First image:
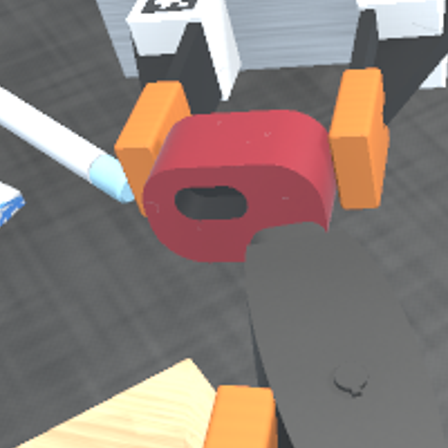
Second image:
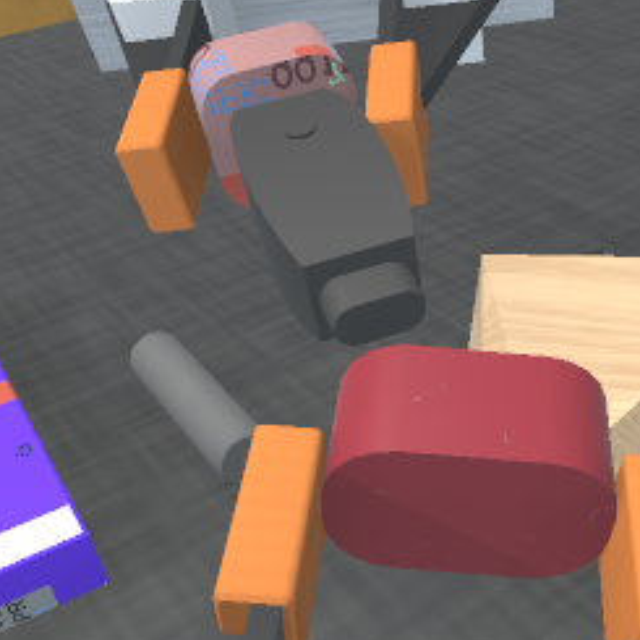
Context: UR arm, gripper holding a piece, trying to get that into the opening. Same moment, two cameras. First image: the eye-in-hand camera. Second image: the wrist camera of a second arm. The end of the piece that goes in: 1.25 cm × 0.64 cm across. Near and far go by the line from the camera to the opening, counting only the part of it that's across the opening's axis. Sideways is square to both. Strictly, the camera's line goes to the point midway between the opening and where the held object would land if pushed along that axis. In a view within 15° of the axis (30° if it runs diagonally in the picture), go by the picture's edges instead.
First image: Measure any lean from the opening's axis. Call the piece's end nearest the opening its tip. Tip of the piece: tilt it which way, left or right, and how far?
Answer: 22° to the right

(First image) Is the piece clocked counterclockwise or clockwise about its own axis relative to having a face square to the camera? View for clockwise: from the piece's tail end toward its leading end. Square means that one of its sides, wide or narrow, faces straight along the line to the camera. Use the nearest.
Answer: clockwise

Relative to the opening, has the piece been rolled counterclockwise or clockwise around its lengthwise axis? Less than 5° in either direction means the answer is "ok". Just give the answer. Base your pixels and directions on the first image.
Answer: clockwise

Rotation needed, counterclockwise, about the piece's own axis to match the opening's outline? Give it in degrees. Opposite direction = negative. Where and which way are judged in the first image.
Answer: 9

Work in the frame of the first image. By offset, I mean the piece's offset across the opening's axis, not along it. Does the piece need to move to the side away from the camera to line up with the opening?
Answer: Yes
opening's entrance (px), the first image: [211, 203]
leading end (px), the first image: [287, 239]
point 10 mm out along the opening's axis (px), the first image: [197, 241]
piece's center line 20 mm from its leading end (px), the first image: [319, 330]
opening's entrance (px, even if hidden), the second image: [503, 398]
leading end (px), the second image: [380, 319]
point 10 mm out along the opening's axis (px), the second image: [503, 342]
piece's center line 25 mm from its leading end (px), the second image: [330, 218]
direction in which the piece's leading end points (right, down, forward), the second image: [0.34, 0.66, -0.67]
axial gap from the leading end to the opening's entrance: 11.4 mm
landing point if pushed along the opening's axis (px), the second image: [371, 382]
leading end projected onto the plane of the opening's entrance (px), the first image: [298, 195]

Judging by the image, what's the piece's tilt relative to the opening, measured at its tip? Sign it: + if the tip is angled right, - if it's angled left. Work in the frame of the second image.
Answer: 22°

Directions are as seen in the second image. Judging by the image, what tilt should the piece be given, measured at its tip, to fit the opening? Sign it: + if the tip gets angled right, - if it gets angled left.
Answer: -22°
